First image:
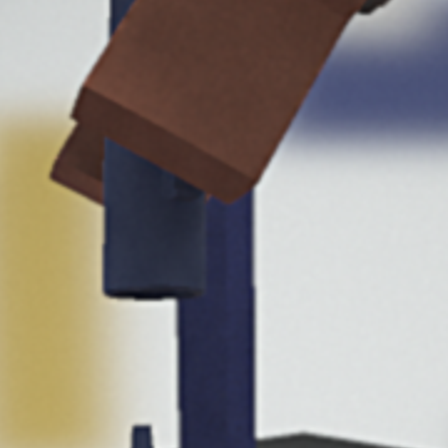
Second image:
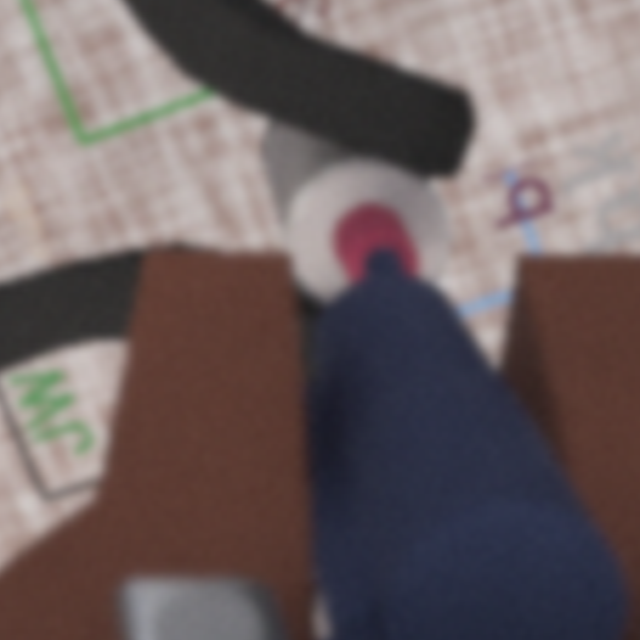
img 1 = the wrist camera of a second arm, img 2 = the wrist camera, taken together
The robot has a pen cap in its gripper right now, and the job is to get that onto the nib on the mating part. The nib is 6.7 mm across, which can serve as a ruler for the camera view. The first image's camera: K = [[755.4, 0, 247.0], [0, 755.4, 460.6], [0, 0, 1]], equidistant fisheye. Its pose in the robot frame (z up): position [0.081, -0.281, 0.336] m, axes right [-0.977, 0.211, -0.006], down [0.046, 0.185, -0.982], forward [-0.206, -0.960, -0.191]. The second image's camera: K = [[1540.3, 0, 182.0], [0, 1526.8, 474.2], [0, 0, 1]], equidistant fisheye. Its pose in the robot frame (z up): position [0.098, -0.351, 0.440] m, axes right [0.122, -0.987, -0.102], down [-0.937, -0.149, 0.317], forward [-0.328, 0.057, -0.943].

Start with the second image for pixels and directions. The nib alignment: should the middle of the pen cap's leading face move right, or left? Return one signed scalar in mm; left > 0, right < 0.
-1.8
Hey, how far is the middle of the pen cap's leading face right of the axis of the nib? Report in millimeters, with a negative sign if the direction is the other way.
-1.8
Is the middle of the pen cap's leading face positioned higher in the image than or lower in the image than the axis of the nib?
lower
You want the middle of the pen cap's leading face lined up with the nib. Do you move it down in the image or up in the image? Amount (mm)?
up, 1.1 mm
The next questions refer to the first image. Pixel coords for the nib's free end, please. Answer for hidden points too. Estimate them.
(141,425)
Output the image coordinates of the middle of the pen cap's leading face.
(154,295)
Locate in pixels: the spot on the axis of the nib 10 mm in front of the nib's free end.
(140,327)
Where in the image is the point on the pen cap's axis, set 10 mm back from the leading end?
(154,199)
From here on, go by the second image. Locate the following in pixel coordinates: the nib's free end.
(393,285)
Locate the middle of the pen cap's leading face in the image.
(389,344)
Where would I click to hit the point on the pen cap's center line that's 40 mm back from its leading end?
(494,587)
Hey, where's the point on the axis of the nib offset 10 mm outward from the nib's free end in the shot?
(410,317)
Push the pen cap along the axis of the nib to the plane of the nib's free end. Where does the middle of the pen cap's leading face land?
(369,299)
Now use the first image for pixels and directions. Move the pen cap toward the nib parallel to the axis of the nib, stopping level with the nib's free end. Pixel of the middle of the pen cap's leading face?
(155,425)
